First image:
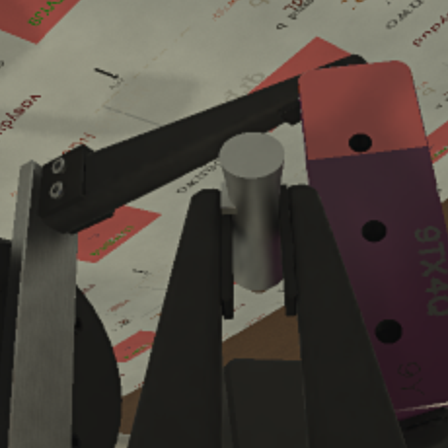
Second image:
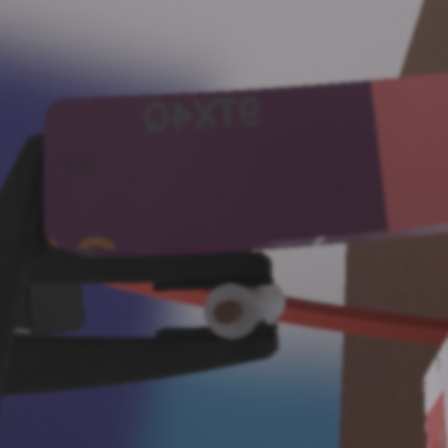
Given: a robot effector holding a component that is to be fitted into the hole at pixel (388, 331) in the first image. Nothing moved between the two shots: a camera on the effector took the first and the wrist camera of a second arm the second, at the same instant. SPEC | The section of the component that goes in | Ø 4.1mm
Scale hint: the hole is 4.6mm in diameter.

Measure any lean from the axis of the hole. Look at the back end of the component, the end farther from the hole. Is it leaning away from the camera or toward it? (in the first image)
Away

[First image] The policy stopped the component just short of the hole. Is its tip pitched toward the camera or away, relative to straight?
Its tip is pitched toward the camera.

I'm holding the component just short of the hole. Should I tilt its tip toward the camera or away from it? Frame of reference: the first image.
Away from the camera.

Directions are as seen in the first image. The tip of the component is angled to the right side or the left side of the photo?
It is angled to the left side.

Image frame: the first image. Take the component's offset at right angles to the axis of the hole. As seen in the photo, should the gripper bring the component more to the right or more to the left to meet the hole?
It should bring it more to the right.

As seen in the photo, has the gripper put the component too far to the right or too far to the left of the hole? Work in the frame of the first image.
It has put it too far to the left.

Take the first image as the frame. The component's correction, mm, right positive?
22 mm

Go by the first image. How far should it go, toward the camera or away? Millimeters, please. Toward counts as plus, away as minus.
+10 mm
